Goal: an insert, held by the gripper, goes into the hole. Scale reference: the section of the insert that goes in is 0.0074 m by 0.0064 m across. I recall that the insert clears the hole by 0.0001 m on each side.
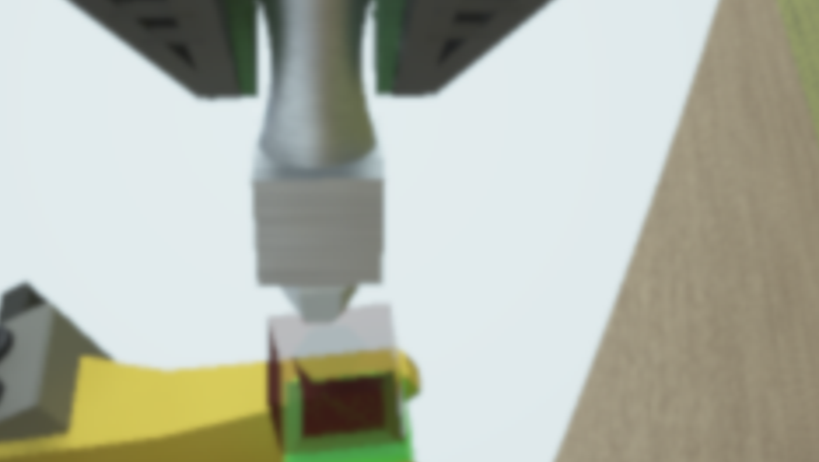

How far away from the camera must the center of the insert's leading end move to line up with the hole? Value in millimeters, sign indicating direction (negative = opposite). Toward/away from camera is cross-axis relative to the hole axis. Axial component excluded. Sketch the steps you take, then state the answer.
Tip at (320, 307), hole at (330, 351)
Gap along the axis ≈ 6.3 mm
Pushed straight in, it lands at (330, 350)
Its miss has a component of 0.3 px farther from the camera
Scale that way ≈ 7.43 px/mm
Offset = 0.3 / 7.43 = 0.0 mm
So: 0.0
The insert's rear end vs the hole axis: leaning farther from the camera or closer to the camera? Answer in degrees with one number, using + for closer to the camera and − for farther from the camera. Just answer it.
-2
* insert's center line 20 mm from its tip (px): (317, 138)
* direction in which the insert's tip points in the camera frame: [0.02, 0.83, 0.56]
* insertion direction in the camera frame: [0.16, 0.79, 0.60]
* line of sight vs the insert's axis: 47°
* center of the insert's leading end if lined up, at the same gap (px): (320, 308)
